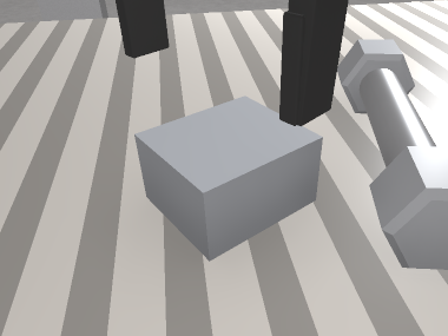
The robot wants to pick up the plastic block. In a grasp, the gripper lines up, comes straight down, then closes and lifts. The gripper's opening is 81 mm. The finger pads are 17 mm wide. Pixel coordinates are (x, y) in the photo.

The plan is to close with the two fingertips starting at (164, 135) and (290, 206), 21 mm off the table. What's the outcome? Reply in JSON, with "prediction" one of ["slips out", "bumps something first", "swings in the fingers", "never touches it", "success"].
{"prediction": "success"}
